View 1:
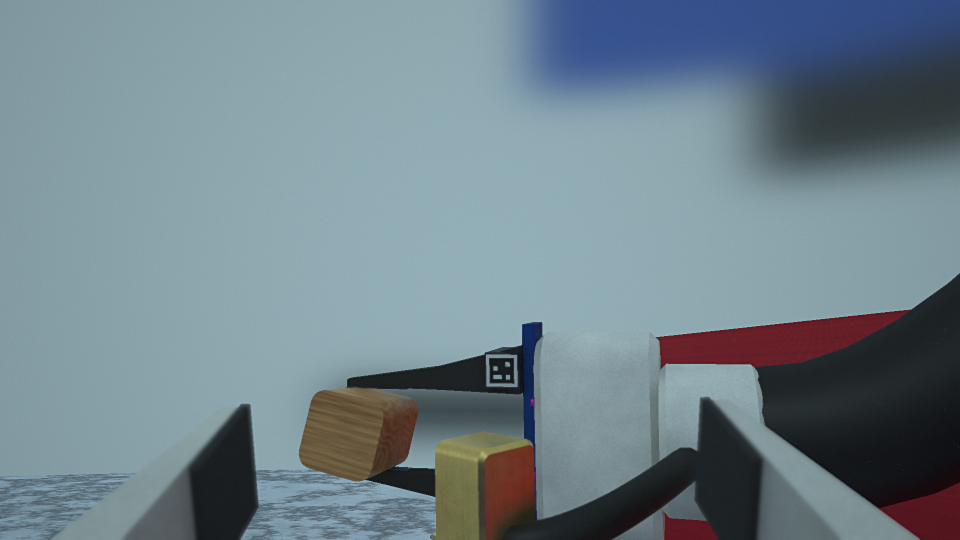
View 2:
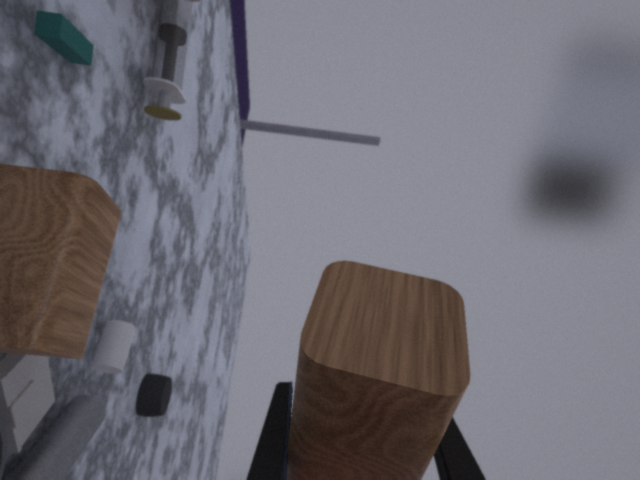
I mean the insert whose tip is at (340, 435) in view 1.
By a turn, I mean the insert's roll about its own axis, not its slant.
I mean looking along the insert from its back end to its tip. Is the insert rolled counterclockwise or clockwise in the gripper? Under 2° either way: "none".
Counterclockwise
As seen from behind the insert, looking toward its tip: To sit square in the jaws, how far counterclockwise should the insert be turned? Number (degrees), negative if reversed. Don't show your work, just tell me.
-13
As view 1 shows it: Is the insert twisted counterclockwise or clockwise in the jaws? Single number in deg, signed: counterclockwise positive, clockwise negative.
-13
